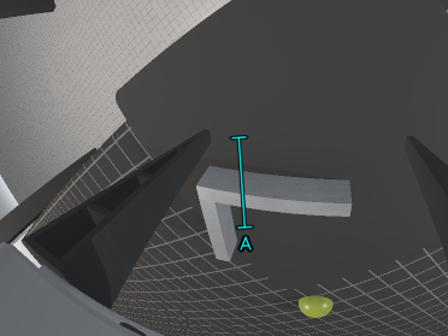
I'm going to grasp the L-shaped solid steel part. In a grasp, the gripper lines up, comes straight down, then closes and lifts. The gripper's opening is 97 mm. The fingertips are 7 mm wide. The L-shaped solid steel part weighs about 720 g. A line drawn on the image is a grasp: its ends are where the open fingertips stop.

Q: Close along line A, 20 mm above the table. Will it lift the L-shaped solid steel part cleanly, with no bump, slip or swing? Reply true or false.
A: true
